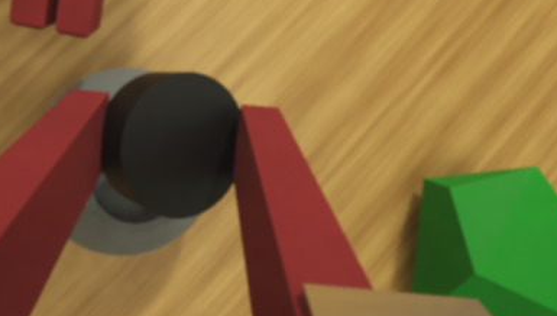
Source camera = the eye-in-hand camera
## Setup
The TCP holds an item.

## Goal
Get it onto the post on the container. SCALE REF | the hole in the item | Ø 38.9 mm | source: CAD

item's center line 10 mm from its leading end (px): (176,142)
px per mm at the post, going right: 3.0
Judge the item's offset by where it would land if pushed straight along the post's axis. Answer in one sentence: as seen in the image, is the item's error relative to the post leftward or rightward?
Its error is rightward.
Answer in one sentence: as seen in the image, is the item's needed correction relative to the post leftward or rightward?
Its needed correction is leftward.
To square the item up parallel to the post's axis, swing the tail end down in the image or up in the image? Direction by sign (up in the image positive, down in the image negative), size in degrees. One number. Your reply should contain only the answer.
2
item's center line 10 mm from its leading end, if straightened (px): (165,141)
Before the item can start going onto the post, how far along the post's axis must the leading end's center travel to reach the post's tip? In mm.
Can't tell exactly when looking along the axis: roughly 6 to 24 mm. A look from the side would settle it.
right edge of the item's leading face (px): (214,134)
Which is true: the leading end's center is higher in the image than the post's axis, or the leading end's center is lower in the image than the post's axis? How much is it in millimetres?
14.3 mm higher
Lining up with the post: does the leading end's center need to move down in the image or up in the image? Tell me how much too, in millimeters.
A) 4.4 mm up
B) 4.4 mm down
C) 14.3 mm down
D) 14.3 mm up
C
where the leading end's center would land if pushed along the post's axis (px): (153,134)
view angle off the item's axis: 30°
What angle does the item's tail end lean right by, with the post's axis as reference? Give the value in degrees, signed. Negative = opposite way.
20
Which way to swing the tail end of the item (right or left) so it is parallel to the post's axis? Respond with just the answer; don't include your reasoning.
left
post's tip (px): (138,177)
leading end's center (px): (160,138)
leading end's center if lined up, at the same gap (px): (143,185)
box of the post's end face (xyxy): [83, 123, 190, 231]
